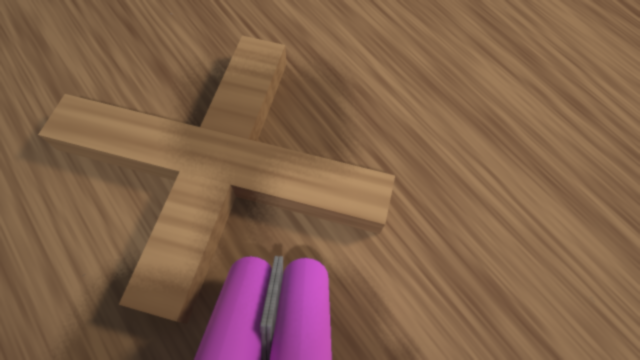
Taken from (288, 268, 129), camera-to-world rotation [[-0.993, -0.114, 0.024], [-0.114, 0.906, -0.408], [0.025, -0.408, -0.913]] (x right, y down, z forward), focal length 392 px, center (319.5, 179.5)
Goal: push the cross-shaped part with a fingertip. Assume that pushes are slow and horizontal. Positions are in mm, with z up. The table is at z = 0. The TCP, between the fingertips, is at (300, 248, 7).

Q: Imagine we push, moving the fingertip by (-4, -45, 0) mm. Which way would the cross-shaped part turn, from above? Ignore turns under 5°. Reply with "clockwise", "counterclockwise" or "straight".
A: counterclockwise

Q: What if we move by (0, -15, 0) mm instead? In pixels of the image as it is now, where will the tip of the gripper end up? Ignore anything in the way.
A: (285, 232)
